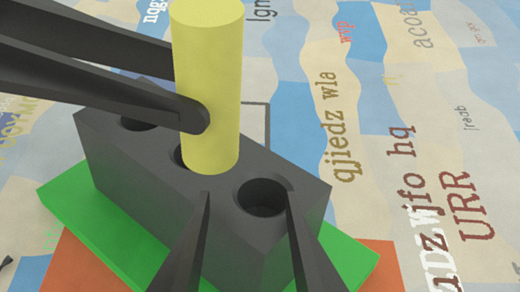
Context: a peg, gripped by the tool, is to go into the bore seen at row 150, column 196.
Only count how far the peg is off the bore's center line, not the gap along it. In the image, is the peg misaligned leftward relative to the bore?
No

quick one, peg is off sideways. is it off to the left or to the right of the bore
to the right

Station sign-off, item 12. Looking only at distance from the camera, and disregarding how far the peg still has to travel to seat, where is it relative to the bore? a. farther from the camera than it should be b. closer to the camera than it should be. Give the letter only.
b

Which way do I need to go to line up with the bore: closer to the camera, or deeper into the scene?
Deeper into the scene.

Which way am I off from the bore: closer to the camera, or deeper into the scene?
Closer to the camera.
